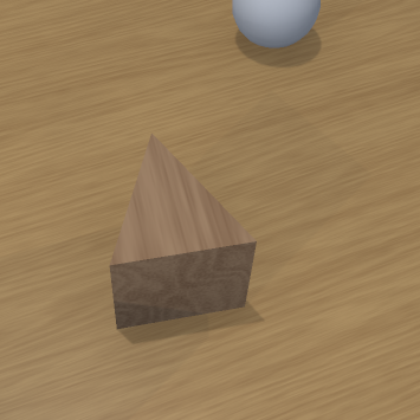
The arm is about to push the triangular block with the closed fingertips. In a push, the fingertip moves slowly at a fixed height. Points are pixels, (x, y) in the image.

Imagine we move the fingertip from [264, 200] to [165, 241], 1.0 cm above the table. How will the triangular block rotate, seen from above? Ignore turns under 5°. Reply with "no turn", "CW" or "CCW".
CCW

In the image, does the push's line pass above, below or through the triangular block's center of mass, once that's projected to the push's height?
Above it

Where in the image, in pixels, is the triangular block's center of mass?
[171, 245]

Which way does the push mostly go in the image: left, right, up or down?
left
